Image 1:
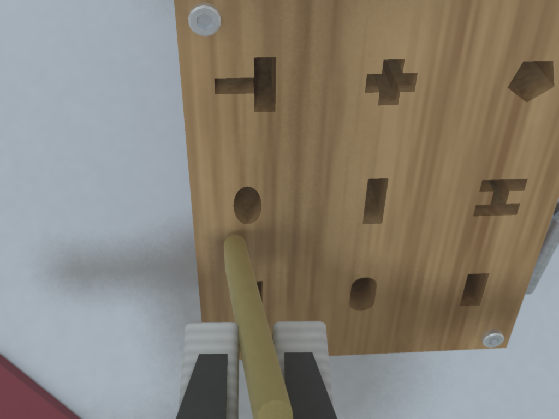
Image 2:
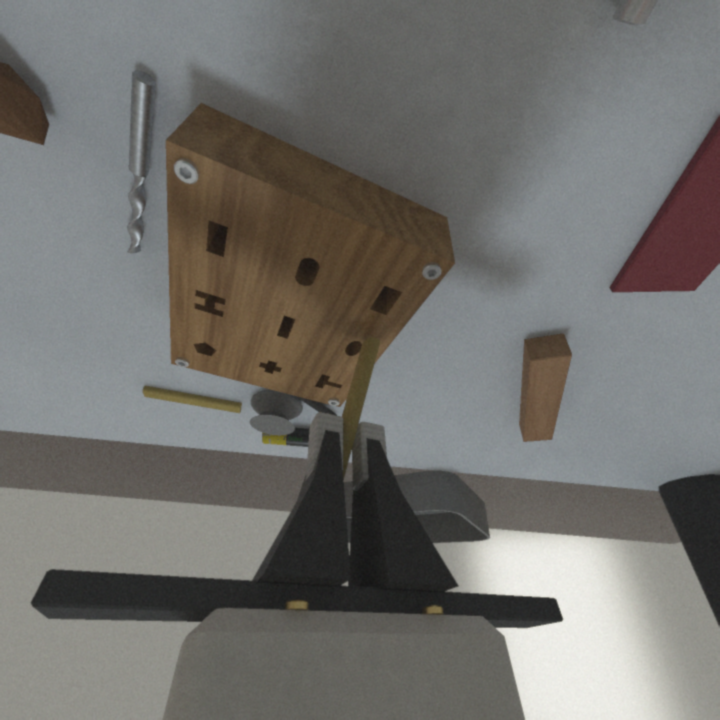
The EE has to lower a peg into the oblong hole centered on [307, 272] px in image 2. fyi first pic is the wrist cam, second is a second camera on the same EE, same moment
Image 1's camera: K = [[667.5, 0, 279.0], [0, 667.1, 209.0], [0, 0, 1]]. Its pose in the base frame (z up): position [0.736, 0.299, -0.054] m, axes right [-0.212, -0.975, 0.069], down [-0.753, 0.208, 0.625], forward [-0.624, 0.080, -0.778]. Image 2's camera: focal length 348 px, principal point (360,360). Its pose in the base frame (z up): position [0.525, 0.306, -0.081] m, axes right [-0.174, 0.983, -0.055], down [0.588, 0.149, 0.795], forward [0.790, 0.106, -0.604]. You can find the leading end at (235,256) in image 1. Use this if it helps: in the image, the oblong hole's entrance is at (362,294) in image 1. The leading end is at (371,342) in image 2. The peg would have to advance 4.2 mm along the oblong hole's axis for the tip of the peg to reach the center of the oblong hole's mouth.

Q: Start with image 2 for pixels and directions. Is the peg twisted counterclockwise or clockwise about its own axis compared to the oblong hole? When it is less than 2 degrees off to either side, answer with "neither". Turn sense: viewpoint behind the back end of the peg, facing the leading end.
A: neither

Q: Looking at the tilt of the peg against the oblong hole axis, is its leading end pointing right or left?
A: Right

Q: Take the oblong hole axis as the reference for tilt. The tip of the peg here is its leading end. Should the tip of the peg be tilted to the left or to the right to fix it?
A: The tip should be tilted to the left.

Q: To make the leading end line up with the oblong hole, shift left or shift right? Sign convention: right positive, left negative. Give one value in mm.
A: -26.7

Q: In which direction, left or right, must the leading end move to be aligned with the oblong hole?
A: Left

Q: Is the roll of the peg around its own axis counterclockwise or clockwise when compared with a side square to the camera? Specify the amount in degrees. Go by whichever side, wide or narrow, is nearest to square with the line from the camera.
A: Clockwise, 16 degrees

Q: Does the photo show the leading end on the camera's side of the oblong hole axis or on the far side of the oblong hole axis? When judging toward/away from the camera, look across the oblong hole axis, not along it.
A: Far side

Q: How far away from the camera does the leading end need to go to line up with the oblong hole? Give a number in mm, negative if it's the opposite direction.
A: -27.5

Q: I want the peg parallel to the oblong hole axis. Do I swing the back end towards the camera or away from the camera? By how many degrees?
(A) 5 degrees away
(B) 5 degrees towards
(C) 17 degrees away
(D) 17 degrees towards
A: D

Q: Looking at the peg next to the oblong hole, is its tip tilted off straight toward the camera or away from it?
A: Its tip is tilted off toward the camera.
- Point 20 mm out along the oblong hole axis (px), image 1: (376,354)
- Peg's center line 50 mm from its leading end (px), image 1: (262,376)
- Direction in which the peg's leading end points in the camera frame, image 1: [-0.15, -0.34, 0.93]
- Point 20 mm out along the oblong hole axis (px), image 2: (297,314)
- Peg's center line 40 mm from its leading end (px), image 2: (344,439)
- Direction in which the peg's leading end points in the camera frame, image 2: [0.26, -0.90, 0.36]
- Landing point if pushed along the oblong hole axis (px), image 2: (371,334)
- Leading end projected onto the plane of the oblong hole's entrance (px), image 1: (234,244)

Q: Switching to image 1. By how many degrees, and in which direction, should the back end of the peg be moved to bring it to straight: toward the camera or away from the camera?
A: 18°, away from the camera

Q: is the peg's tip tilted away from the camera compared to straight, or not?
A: yes
